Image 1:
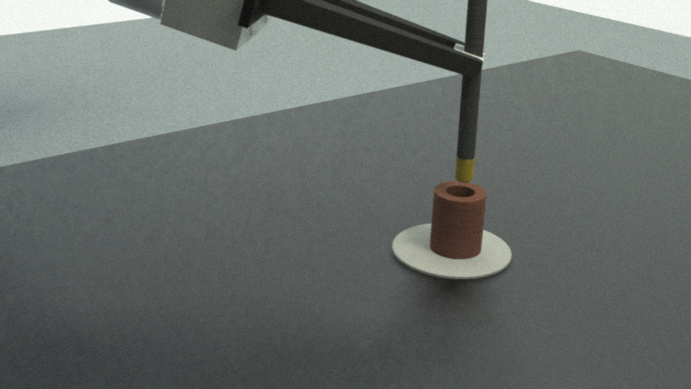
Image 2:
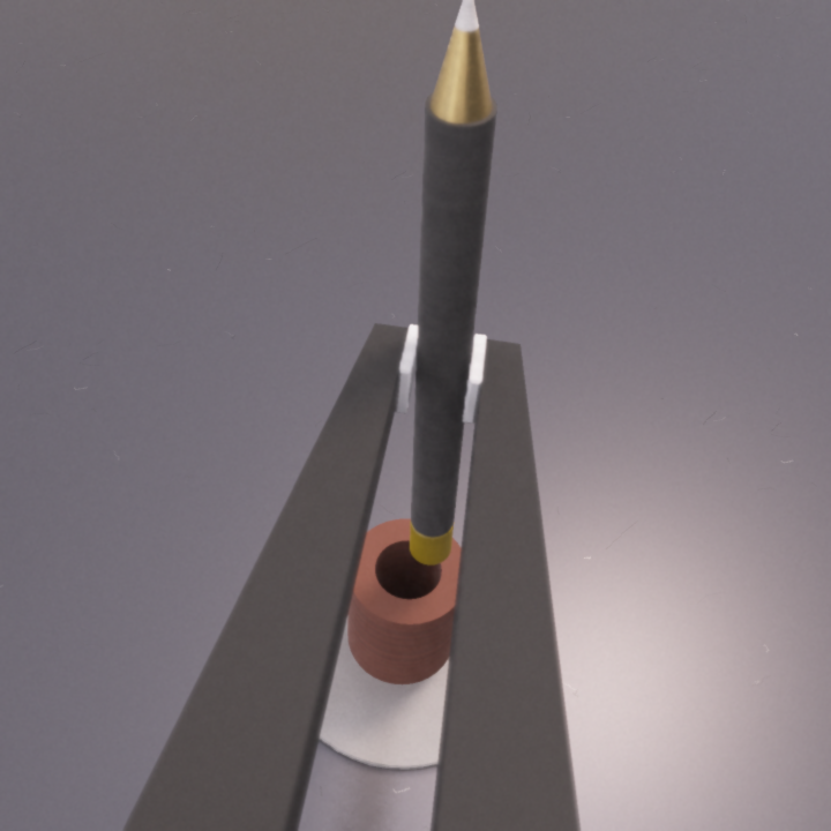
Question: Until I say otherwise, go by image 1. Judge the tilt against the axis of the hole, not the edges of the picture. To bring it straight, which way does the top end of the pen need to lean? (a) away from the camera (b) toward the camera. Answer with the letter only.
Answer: b

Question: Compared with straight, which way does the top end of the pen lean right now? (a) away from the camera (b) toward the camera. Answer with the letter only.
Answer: a

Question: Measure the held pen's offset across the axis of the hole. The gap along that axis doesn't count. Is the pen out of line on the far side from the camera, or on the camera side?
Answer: On the camera side, 5 mm.

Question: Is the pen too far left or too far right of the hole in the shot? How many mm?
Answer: Right, 1 mm
